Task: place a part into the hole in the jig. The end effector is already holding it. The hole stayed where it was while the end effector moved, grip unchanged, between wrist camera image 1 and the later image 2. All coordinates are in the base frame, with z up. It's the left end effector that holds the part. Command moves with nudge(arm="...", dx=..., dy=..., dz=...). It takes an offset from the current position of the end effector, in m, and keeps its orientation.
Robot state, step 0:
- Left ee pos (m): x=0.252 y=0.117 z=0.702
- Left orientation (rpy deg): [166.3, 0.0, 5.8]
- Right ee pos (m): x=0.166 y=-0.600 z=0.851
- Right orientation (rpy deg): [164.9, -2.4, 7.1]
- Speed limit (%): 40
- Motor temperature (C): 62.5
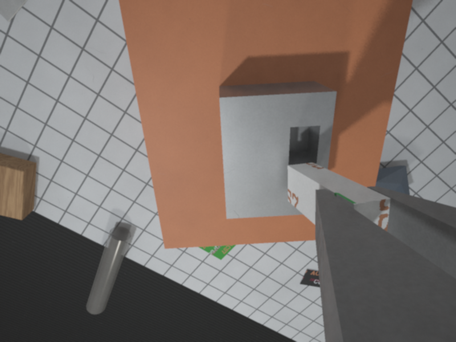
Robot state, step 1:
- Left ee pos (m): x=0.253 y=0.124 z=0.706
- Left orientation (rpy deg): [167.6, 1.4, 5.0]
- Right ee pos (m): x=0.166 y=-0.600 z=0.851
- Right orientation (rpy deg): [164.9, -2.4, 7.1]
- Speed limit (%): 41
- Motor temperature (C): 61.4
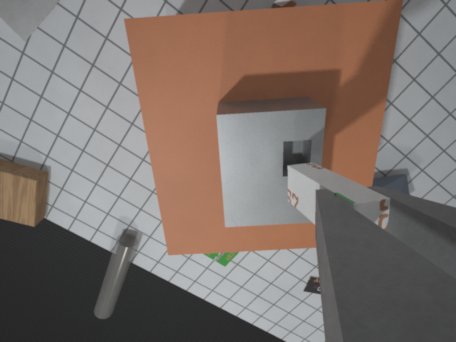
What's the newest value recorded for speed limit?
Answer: 41%
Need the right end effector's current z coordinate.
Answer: 0.851
